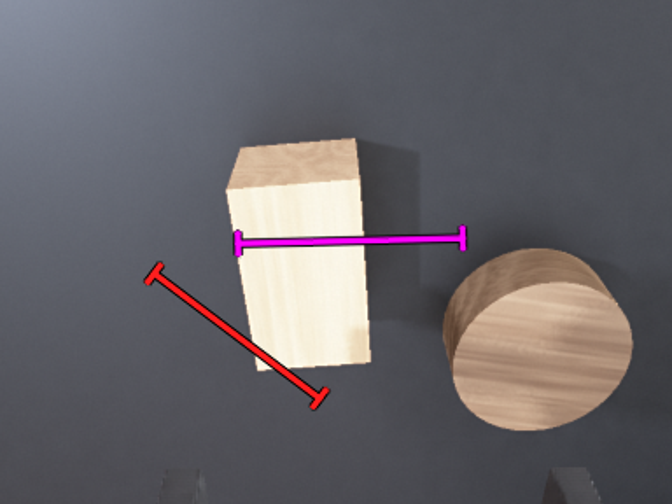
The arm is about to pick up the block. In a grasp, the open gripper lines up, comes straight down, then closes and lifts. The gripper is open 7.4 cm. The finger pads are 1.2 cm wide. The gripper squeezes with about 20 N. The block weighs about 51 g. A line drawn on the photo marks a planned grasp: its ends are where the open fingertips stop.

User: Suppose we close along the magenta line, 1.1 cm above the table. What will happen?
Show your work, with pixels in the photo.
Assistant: Open fingertips: [238, 243] and [462, 238]
Way in: clear.
The fingers overlap it by 2.7 cm from their tips.
Width at the pads: 3.6 cm
Once gripped, the pads press on it head-on.
Weight: about 51 g
Center of mass: [305, 255], 0.1 cm horizontally from the middle of where it's gripped
The pads can hold that.
Answer: It's held firmly, and lifts cleanly.
